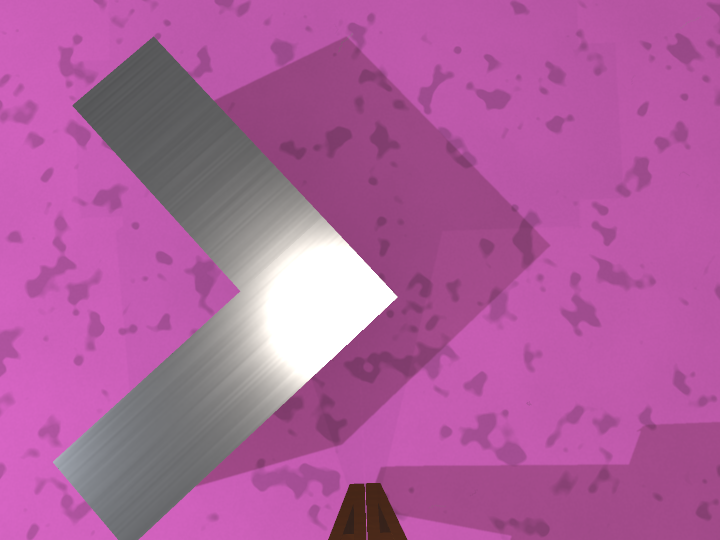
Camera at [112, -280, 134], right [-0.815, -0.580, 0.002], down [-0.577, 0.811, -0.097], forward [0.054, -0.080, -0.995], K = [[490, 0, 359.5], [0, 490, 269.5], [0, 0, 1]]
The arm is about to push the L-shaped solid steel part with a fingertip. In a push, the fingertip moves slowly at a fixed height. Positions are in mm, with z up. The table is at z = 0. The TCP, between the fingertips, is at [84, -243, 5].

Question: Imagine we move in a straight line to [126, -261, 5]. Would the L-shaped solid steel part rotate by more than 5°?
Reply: No.
